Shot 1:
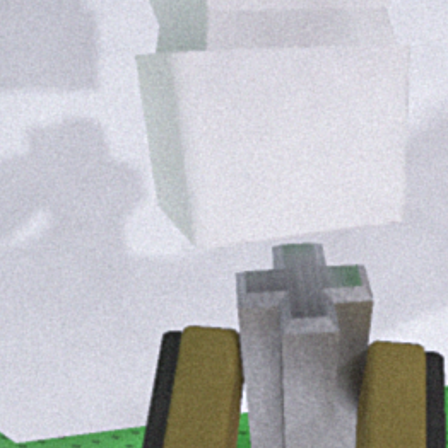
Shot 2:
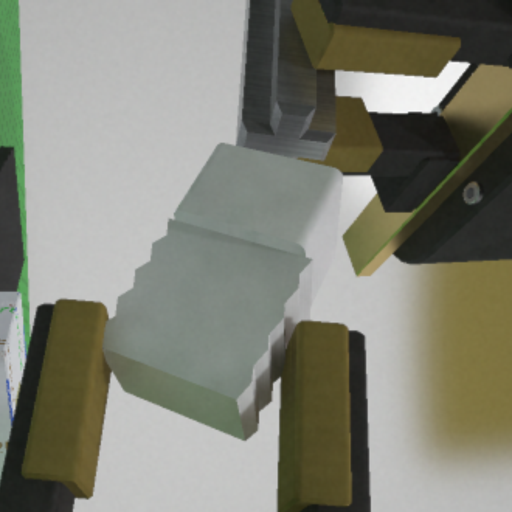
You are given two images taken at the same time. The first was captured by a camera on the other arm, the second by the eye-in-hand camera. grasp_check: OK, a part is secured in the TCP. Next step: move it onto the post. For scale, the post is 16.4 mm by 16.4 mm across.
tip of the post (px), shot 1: (303,278)
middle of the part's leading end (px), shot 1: (272,213)
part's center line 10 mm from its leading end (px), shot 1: (266,113)
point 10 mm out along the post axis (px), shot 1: (303,207)
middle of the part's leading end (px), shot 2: (279,203)
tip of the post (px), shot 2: (284,146)
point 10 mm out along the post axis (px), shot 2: (282,192)
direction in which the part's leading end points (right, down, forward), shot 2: [0.45, -0.82, 0.36]
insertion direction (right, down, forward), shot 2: [0.08, -0.92, 0.37]
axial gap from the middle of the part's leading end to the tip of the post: 9.5 mm
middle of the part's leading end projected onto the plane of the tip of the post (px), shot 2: (280,160)
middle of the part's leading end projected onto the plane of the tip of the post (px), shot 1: (275,281)
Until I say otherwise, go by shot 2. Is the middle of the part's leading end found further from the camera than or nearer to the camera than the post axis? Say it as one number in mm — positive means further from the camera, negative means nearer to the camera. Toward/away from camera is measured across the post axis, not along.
3.4
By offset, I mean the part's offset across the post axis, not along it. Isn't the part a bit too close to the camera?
No
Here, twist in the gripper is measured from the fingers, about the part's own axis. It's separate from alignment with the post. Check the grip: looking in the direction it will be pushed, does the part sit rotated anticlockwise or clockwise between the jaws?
It sits rotated anticlockwise between the jaws.
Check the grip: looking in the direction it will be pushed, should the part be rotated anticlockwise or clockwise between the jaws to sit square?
It should be rotated clockwise between the jaws.
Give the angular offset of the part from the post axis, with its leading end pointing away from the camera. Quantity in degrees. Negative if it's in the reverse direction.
4
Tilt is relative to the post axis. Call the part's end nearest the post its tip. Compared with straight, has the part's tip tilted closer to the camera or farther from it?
Farther from the camera.
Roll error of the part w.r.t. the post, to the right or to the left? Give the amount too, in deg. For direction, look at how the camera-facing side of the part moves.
left, 16°
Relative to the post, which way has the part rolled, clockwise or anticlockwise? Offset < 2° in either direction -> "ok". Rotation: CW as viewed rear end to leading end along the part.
anticlockwise
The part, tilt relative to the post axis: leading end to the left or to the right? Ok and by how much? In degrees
right, 21°
